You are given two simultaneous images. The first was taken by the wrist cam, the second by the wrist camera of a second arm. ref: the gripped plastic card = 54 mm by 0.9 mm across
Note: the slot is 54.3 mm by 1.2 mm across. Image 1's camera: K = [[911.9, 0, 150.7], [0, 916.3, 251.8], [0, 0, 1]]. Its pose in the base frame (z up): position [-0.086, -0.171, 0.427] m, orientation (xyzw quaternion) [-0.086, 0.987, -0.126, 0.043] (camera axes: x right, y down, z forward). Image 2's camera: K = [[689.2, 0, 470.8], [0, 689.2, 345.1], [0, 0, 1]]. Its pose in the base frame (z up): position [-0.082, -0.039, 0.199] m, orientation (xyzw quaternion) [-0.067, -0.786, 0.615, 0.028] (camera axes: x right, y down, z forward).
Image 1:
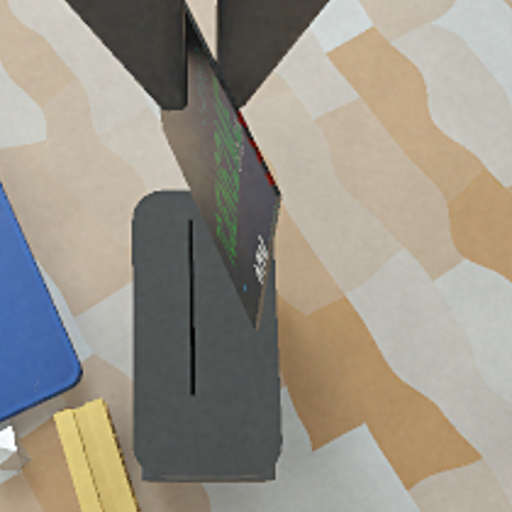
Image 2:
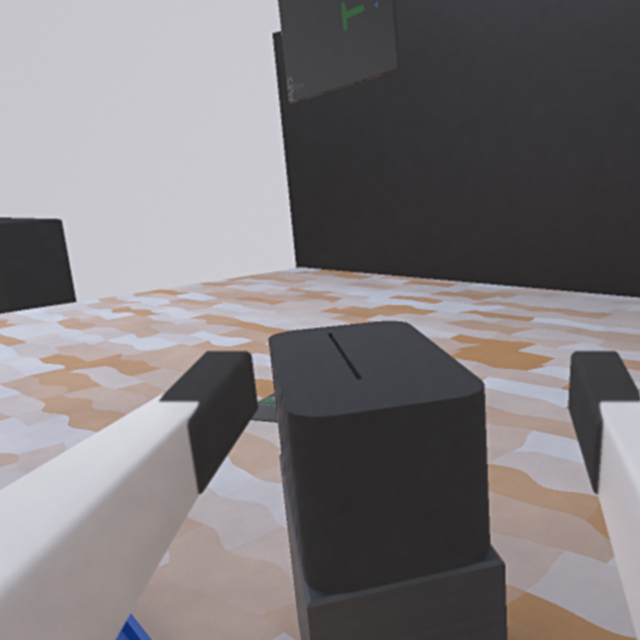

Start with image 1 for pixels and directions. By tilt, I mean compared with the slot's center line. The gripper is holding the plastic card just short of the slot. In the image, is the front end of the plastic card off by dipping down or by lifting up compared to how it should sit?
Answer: down

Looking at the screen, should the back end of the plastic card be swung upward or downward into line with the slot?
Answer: downward

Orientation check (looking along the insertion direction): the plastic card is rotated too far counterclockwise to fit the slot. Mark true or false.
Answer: True

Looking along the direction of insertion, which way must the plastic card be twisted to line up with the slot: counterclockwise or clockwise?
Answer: clockwise

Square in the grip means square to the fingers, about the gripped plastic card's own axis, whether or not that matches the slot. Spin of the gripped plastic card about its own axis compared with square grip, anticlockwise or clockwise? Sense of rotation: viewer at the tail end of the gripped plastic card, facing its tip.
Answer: anticlockwise

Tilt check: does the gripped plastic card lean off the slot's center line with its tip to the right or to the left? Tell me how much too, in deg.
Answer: 1° right

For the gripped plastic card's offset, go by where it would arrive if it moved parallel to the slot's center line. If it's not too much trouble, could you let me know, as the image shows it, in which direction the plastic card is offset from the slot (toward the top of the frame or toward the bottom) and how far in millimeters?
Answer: Toward the top of the frame, 4.8 mm

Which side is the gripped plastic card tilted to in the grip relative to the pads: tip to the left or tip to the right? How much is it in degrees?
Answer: 1° right

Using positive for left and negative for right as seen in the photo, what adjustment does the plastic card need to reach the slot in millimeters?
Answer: +5.4 mm

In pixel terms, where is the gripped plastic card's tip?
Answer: x=208, y=226

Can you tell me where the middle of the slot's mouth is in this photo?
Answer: x=192, y=305

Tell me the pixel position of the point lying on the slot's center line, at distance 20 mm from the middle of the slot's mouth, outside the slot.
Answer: x=190, y=291

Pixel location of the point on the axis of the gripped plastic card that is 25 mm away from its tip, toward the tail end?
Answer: x=207, y=188

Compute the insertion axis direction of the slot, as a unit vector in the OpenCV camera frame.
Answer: [0.06, 0.26, 0.96]

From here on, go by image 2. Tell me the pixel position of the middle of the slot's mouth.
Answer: x=342, y=352

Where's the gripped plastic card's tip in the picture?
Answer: x=338, y=88

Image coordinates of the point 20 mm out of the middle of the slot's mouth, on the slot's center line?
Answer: x=336, y=280

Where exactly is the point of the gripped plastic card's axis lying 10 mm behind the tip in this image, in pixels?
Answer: x=334, y=47

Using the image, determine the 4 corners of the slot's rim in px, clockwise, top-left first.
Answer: x=328, y=333, x=332, y=333, x=361, y=377, x=356, y=378

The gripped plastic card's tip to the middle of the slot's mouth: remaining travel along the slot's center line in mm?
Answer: 68.9 mm

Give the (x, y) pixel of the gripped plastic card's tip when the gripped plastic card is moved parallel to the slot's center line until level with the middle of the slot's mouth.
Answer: x=359, y=346

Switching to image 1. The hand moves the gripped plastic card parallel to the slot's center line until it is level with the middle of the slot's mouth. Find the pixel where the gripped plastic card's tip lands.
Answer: x=209, y=290

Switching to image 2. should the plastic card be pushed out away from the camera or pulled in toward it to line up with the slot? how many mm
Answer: pulled in toward the camera, 5.5 mm

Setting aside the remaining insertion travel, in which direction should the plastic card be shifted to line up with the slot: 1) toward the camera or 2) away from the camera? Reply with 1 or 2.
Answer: 1

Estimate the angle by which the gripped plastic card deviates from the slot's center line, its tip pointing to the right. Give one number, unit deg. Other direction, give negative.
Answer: 1

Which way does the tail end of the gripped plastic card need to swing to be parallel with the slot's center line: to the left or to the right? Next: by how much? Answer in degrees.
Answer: 1° right
